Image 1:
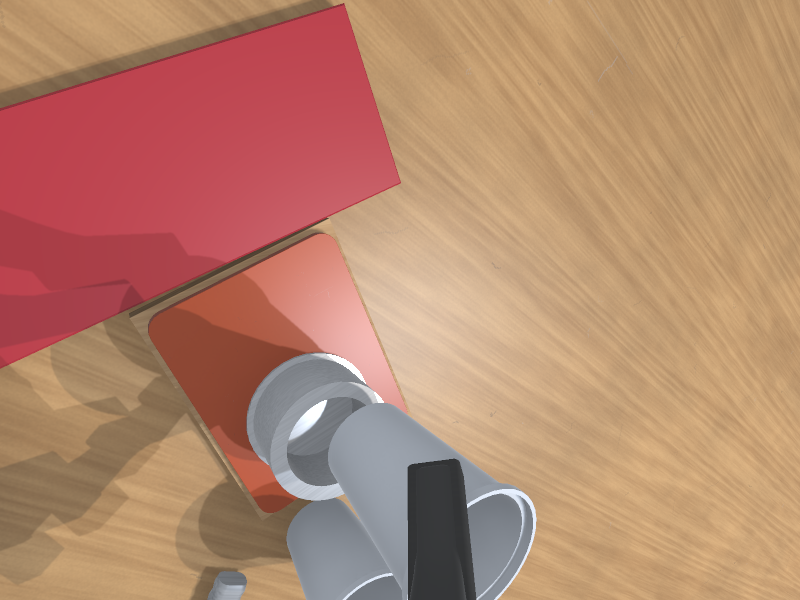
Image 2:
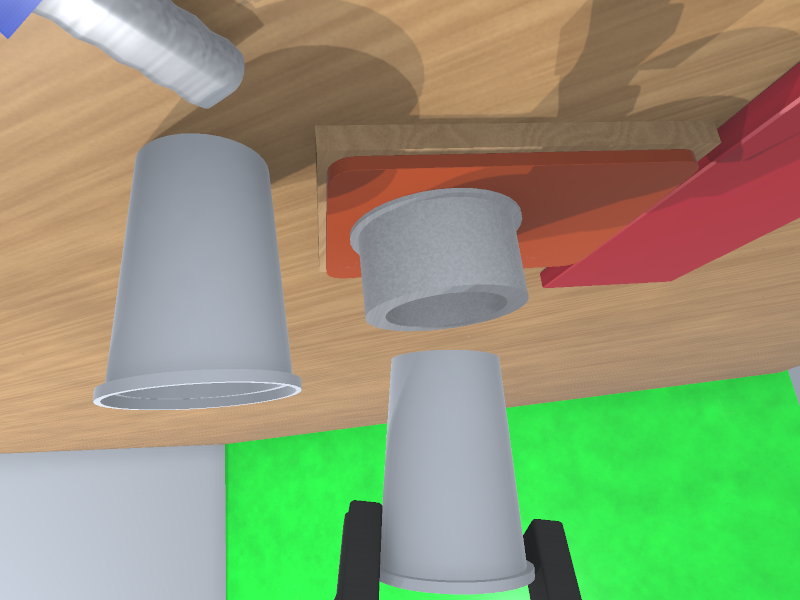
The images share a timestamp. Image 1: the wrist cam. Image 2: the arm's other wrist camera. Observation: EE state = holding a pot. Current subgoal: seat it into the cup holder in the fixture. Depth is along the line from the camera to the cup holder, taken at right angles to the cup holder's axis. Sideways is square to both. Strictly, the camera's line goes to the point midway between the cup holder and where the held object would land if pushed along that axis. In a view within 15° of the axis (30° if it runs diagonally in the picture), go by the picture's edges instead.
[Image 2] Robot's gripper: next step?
Tilt the pot's rear end 6° to the right, pivoting on its tip. Shift the pot 1.9 mm to the right and 7.4 mm nearer to the camera. Then guide it straight in.
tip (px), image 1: [369, 443]
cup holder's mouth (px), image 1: [333, 442]
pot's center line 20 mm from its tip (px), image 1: [407, 485]
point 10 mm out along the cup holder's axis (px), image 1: [346, 458]
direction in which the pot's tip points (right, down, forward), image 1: [-0.51, -0.30, 0.80]
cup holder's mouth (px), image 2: [446, 311]
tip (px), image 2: [444, 359]
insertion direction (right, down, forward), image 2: [-0.10, -0.95, 0.29]
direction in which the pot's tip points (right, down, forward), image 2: [0.00, -0.96, 0.28]
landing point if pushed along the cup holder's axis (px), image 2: [439, 319]
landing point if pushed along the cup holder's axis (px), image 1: [354, 427]
